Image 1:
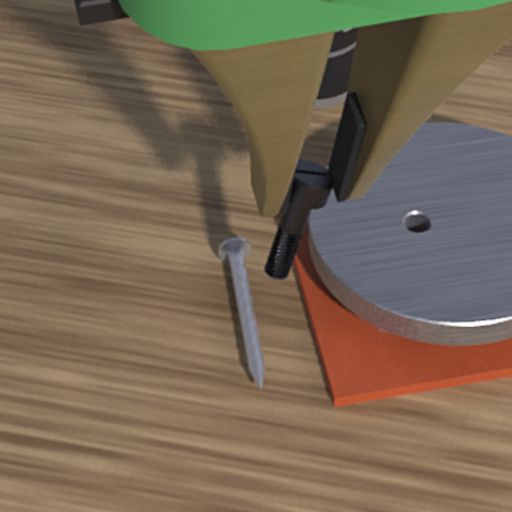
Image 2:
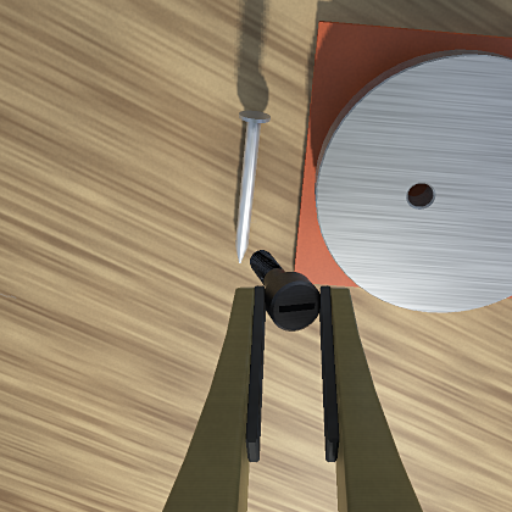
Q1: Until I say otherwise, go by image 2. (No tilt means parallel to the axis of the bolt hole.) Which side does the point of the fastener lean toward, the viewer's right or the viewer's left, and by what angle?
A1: The viewer's left, 20°
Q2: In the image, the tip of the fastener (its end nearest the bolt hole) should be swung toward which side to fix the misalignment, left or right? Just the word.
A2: right
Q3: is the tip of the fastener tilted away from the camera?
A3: yes
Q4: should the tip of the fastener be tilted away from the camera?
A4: no
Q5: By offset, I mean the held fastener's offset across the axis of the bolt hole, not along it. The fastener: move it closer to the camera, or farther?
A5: Closer
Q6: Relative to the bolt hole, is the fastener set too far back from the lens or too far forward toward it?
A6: Too far back from the lens, 5.9 mm.
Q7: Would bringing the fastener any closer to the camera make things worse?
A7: No
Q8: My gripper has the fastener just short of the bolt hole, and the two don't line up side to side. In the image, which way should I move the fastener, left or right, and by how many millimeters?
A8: Right, 42.6 mm
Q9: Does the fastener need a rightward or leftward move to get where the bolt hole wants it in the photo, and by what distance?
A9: Rightward, 42.6 mm
